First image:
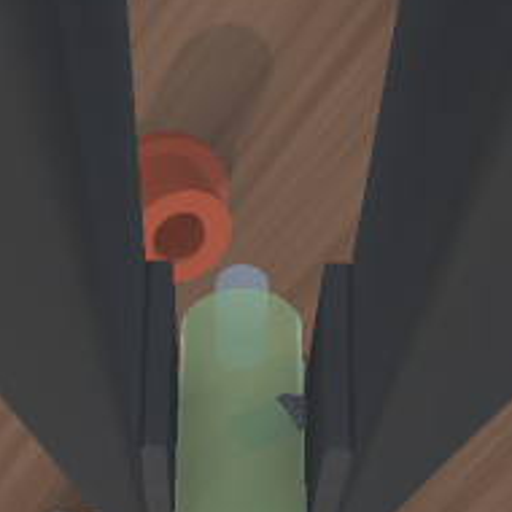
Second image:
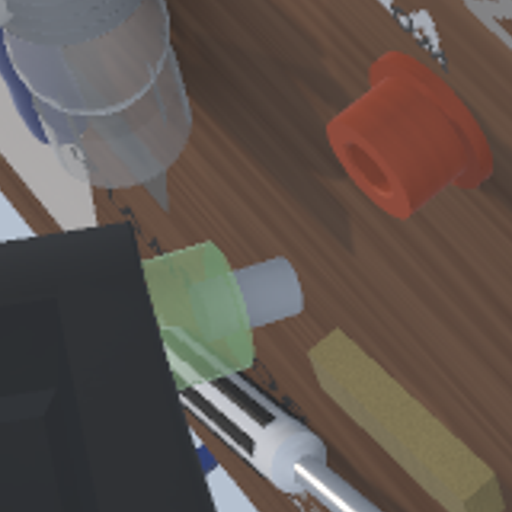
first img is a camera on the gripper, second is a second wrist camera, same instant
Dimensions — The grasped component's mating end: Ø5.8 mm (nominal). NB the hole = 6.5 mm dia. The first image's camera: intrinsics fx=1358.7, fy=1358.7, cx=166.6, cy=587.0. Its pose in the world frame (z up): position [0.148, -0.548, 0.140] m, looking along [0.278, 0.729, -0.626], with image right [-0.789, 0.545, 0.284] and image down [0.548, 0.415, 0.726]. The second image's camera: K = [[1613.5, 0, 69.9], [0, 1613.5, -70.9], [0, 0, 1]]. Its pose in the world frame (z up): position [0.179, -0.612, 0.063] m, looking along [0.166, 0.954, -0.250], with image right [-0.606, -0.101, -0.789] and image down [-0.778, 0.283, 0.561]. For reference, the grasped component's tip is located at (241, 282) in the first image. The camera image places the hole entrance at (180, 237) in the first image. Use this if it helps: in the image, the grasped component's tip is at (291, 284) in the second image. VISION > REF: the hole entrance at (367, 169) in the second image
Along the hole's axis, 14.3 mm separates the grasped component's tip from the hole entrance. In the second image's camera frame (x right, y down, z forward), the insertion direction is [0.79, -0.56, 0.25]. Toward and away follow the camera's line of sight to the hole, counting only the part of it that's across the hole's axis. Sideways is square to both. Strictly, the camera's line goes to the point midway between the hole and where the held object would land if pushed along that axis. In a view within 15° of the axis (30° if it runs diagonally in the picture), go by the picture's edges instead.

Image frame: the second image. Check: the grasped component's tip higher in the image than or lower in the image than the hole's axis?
lower
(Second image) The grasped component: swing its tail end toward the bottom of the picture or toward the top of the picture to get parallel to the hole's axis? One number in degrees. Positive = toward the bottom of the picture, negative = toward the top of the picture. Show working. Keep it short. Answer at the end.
Leading end at (291, 284)
10 mm back along its center line: (199, 313)
If it were straight, that would be at (215, 346)
The difference has a component of 35.8 px toward the top of the picture
At about 10.29 px/mm, that's 35.8 / 10.29 = 3.5 mm
Its tail end leans asin(3.5 / 10) = 20° that way, so its leading end points toward the bottom of the picture
=> 20
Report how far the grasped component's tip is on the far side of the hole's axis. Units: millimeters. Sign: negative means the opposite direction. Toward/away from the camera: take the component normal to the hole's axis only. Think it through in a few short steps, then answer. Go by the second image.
The second image: leading end at (291, 284), hole at (367, 169)
The first image: leading end at (241, 282), hole at (180, 237)
Let g be the gap along the axis, d the offset away from the second image's camera, and s the offset downward in the second image
s ≈ 4.1 mm
In the second image it looks 13.4 mm out along the axis: 0.95 g + 0.3 d = 13.4
In the first image it looks 7.4 mm out along the axis: 0.62 g + 0.75 d - 0.21 s = 7.4
Solving: g = 14.4 mm, d = -0.9 mm
=> -0.9
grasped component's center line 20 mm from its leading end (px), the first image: (240, 426)
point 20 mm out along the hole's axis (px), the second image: (221, 287)
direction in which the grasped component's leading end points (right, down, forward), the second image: [0.95, -0.24, 0.22]
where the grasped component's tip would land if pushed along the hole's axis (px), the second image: (395, 199)
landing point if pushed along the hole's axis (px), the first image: (202, 210)
